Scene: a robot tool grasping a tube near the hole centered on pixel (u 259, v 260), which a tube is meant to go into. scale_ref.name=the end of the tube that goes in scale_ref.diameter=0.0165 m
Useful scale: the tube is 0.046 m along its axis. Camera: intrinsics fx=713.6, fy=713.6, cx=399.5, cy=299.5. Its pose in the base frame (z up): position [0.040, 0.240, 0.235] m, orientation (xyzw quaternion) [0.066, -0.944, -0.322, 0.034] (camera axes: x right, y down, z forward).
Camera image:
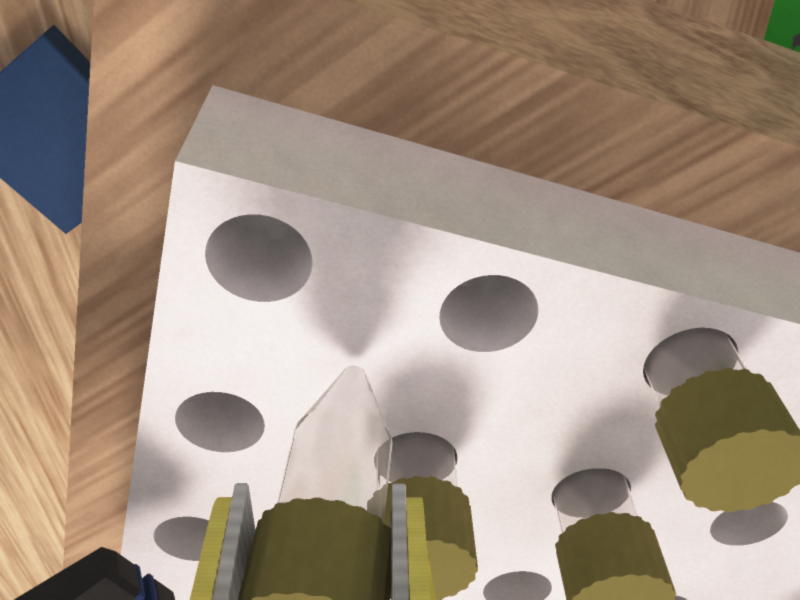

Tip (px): (354, 373)
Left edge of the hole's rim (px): (205, 253)
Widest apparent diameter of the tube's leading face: 23 px
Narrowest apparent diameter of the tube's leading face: 15 px
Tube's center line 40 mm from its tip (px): (317, 585)
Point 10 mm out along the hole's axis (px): (250, 296)
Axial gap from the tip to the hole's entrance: 3.5 mm
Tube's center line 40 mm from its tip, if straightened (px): (346, 575)
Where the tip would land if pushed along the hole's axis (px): (355, 360)
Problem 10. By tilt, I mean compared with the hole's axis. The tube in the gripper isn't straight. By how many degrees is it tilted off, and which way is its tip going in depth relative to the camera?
5°, tip toward the camera
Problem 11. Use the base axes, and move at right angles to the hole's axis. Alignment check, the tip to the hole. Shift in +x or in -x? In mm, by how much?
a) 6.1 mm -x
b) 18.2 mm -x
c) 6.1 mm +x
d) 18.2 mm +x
d
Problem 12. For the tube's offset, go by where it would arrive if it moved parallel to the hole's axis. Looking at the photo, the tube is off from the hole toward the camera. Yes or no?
No
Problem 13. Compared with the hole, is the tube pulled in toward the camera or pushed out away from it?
Pushed out
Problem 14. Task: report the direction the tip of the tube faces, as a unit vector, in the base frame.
[-0.09, -0.09, -0.99]
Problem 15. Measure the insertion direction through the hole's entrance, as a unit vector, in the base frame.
[0.00, 0.00, -1.00]
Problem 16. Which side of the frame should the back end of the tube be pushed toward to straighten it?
Right
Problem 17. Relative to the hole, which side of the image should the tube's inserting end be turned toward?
Left
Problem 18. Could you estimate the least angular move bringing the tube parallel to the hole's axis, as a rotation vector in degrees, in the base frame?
[5, -5, 0]
